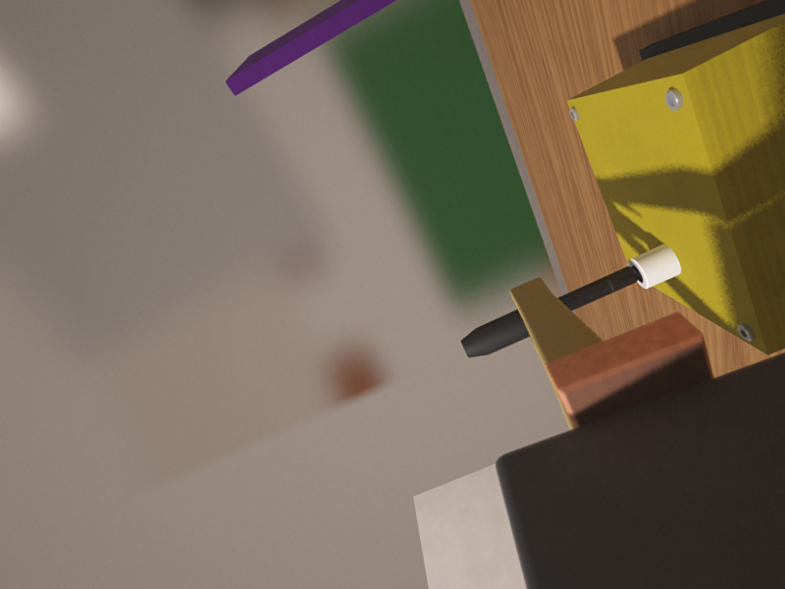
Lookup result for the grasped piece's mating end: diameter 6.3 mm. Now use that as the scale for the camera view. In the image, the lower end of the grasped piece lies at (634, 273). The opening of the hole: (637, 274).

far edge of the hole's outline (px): (635, 275)
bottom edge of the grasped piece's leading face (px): (637, 278)
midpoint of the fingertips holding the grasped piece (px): (534, 306)
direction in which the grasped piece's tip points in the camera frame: [0.89, -0.43, -0.16]
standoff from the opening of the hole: 1.0 mm
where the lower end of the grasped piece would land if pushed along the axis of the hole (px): (637, 271)
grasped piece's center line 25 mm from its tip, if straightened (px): (566, 303)

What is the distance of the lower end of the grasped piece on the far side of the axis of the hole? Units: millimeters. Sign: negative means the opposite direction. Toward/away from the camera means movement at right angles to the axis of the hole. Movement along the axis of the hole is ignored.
-1.2

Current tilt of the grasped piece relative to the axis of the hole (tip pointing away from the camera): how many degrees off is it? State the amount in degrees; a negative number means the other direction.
0

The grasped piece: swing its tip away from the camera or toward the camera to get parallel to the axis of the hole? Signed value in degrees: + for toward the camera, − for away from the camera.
0

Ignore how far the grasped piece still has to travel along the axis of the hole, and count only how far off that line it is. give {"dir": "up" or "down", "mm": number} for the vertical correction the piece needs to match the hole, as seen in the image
{"dir": "down", "mm": 0.8}

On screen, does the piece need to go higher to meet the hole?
No
